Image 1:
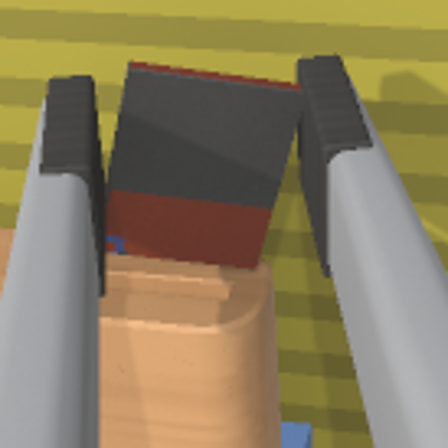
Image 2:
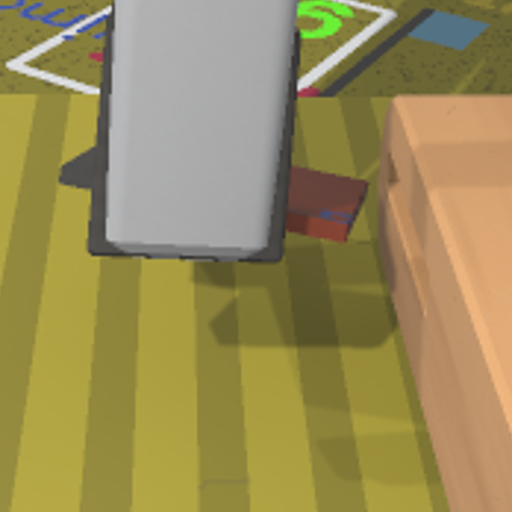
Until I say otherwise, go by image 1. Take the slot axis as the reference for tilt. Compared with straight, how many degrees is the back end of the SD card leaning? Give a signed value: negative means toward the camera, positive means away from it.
-10°
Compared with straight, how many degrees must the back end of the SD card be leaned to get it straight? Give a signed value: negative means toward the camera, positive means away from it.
+10°
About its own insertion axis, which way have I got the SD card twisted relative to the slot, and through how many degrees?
Counterclockwise, through 18 degrees.
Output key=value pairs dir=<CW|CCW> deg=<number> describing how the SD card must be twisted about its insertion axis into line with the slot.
dir=CW deg=18
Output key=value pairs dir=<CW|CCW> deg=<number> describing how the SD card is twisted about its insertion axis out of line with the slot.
dir=CCW deg=18
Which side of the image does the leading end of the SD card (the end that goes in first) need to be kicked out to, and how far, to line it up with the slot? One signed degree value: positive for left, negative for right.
-14°
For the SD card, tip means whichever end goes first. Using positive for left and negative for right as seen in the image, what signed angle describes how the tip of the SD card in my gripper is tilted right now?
14°
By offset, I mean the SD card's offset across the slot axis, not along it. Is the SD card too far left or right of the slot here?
right
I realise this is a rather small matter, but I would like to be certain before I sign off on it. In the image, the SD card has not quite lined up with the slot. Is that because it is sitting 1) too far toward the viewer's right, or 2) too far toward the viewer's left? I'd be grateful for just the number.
1
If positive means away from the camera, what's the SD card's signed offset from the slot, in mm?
-0.9 mm
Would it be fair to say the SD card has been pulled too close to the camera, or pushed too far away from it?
pulled
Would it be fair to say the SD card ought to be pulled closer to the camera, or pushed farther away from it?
pushed
